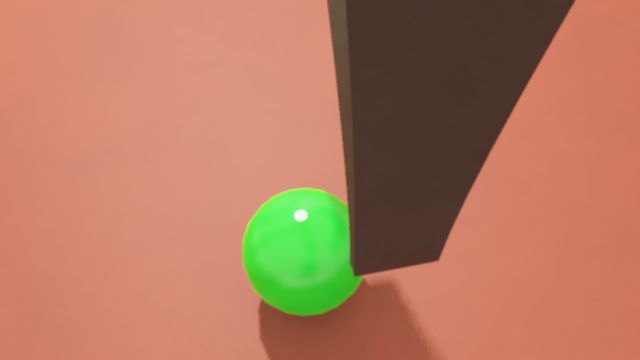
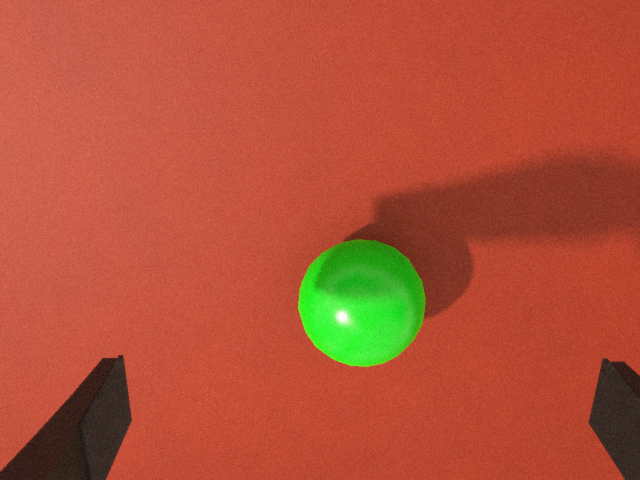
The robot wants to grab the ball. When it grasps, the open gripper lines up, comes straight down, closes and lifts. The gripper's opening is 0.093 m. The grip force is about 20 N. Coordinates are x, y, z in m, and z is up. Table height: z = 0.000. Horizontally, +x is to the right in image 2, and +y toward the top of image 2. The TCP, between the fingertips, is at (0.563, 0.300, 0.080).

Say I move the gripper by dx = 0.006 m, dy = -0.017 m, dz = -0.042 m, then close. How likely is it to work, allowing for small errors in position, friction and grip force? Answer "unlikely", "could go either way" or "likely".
unlikely

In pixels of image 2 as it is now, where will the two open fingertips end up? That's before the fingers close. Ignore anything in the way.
(200, 346) and (537, 348)

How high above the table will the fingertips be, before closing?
0.038 m

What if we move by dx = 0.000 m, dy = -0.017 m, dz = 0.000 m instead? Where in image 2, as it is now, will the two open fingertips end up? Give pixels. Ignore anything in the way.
(138, 457) and (580, 459)
